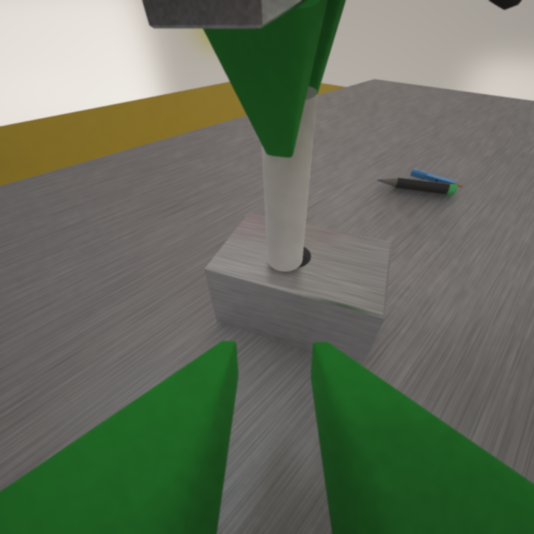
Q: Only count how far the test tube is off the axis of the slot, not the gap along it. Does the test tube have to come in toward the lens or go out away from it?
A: out
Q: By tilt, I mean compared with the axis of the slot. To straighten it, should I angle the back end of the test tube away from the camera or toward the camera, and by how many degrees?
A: Away from the camera, 4 degrees
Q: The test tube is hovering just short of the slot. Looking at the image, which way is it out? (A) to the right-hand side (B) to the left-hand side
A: B
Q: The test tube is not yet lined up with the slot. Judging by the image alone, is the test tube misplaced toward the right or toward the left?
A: Toward the left
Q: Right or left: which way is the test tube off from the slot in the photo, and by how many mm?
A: Left, 4.5 mm
